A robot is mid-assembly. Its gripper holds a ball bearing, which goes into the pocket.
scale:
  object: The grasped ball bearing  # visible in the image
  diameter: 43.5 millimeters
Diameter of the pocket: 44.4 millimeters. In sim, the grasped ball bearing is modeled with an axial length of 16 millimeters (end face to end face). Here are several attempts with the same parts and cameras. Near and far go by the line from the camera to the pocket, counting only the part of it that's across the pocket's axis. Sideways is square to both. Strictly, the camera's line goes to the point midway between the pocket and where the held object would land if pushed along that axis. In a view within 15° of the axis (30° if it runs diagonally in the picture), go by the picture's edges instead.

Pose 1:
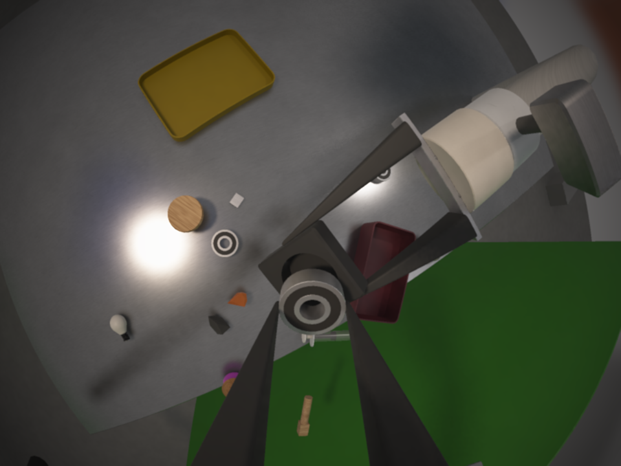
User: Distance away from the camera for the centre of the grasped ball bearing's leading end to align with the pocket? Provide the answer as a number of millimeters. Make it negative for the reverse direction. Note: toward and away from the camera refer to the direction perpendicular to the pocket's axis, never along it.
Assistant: -1
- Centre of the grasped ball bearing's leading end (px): (311, 296)
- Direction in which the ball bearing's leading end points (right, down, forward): [-0.02, -0.36, 0.93]

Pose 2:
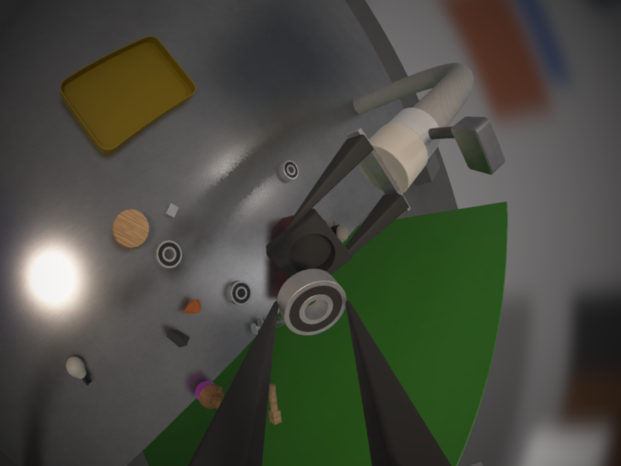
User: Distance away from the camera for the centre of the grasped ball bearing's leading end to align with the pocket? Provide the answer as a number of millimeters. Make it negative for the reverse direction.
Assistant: 9
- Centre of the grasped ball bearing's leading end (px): (307, 296)
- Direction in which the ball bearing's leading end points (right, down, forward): [-0.37, -0.36, 0.85]

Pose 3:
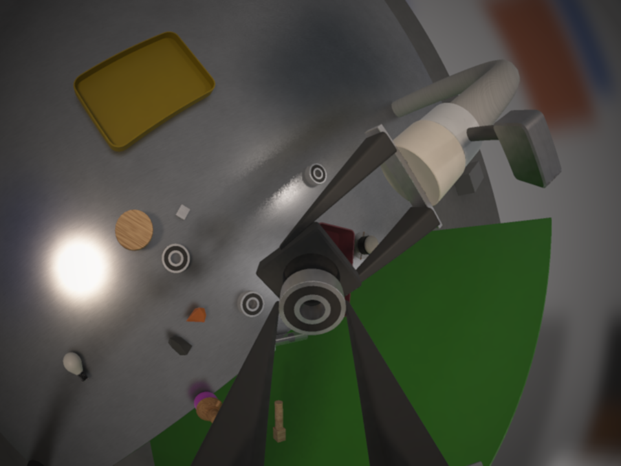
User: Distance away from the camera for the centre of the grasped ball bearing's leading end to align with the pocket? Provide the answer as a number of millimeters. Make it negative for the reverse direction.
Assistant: 0
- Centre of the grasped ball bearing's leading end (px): (311, 296)
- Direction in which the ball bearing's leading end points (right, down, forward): [-0.02, -0.36, 0.93]

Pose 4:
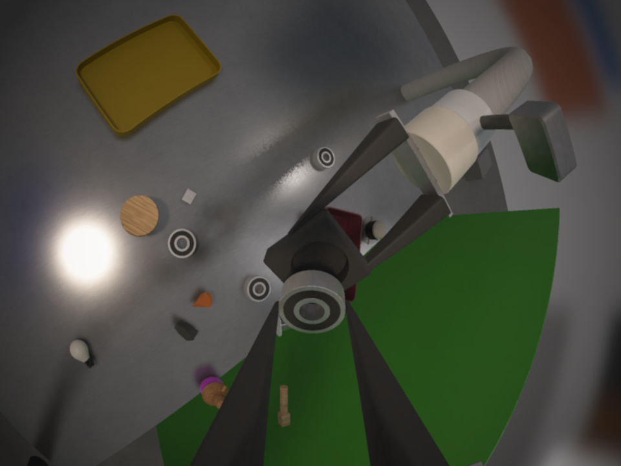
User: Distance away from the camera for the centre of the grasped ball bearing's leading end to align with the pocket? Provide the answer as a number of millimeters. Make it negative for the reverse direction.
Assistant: -7
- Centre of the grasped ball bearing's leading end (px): (312, 295)
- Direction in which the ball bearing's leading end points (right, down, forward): [0.03, -0.49, 0.87]

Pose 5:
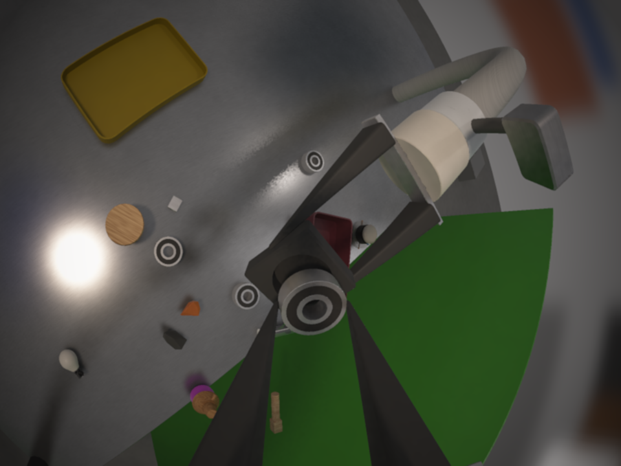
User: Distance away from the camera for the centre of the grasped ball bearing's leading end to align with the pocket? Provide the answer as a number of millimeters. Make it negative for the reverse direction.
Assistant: -3
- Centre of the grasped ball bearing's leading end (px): (309, 296)
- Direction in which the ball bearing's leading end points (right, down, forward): [-0.22, -0.36, 0.91]

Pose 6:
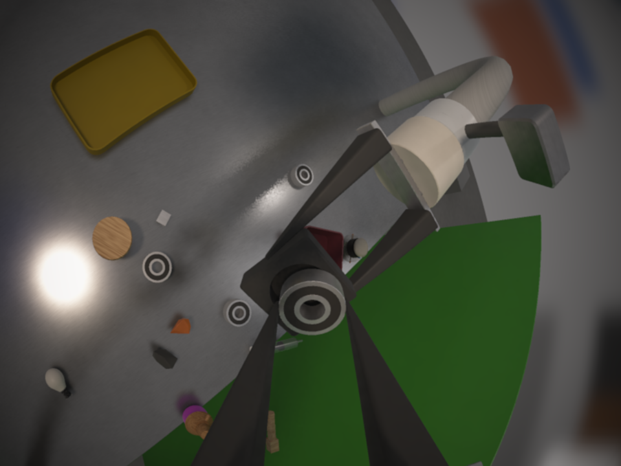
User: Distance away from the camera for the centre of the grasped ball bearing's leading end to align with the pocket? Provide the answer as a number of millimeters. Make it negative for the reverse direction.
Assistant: -3
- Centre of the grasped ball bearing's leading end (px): (311, 296)
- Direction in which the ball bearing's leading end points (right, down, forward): [-0.02, -0.36, 0.93]

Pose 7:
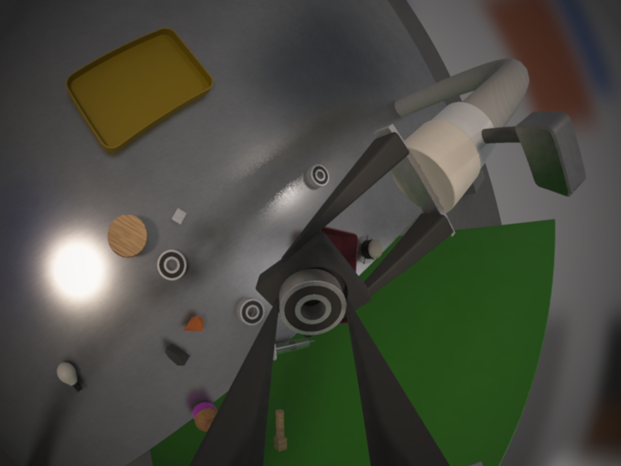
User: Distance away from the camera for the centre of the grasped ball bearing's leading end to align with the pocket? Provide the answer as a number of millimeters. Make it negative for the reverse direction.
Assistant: 0
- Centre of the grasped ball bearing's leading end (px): (310, 296)
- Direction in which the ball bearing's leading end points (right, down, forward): [-0.11, -0.35, 0.93]

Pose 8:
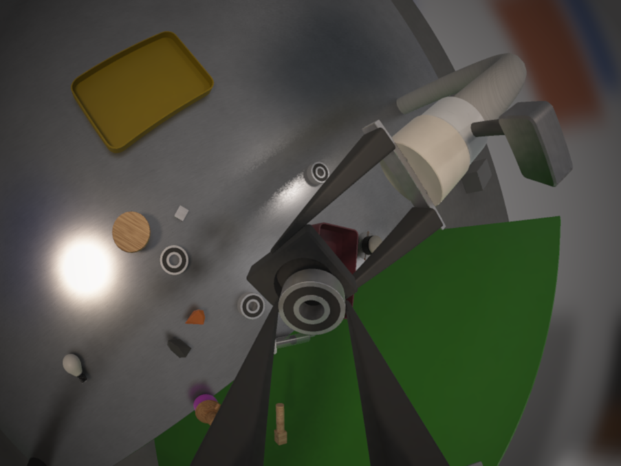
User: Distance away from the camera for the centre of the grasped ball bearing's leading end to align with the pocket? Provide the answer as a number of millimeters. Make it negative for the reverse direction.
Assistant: -1
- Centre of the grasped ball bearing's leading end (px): (313, 296)
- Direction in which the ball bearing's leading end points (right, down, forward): [0.05, -0.38, 0.93]
